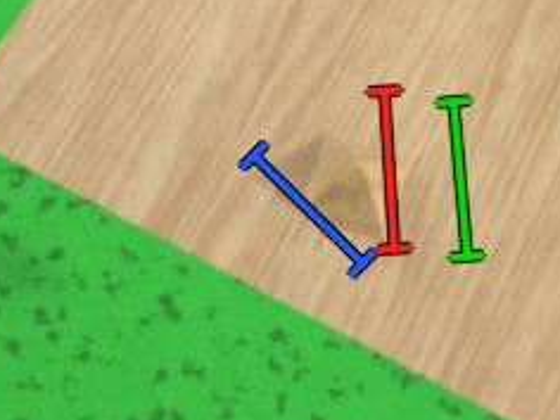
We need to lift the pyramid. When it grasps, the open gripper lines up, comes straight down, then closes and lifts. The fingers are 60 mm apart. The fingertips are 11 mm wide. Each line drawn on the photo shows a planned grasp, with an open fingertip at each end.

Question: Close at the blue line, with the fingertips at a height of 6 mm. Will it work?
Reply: No
